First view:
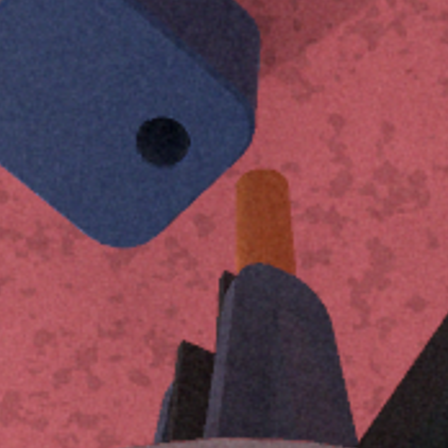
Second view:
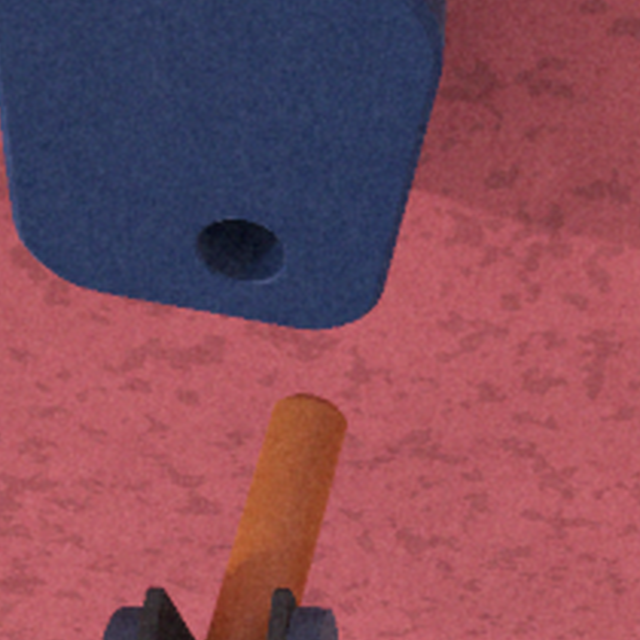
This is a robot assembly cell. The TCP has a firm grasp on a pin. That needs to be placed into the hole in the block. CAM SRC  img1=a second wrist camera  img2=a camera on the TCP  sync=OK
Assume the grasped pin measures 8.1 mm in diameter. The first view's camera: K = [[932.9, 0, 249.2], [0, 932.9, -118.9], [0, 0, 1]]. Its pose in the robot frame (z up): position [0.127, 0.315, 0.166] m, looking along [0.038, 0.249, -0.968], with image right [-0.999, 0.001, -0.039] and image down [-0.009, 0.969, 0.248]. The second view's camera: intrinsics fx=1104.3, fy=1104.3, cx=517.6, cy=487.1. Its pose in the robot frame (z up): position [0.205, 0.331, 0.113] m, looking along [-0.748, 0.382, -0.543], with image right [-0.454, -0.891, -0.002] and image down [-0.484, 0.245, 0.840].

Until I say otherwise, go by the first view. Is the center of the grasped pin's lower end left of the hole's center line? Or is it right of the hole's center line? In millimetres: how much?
right, 16 mm
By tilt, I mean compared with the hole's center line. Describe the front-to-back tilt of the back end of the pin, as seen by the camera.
Leaning away from the camera
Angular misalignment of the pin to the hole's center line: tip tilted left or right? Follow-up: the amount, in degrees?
left, 5°
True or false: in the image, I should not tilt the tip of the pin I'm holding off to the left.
True
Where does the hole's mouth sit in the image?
[162, 142]
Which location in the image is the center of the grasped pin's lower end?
[261, 182]
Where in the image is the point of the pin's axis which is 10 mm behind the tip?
[264, 235]
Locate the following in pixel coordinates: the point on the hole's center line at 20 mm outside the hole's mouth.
[144, 217]
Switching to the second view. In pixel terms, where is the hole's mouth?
[241, 253]
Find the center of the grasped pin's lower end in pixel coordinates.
[313, 406]
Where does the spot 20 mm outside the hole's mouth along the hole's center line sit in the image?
[211, 412]
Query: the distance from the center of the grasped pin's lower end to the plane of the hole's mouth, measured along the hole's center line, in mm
8 mm
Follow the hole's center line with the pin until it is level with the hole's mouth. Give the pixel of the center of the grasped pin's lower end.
[320, 349]
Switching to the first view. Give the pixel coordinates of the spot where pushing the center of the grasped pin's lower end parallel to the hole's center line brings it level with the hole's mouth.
[263, 154]
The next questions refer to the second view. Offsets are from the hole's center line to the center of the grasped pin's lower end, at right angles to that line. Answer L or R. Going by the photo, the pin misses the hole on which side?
R
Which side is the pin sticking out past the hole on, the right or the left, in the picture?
right
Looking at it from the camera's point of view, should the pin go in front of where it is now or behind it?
front
